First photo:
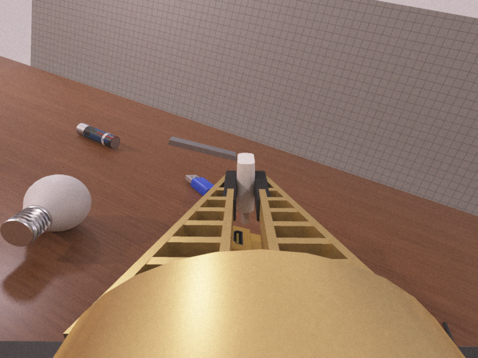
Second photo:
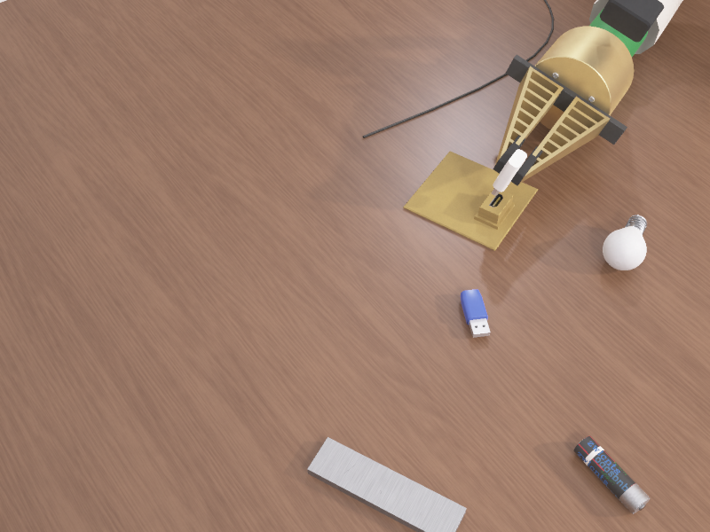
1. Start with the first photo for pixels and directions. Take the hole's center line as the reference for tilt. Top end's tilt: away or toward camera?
toward

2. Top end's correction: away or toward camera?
away

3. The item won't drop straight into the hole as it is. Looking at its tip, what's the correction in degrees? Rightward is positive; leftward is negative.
-14°

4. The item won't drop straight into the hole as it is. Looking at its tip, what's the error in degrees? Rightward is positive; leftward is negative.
+14°

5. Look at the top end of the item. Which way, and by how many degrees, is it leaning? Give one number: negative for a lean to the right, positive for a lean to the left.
+14°
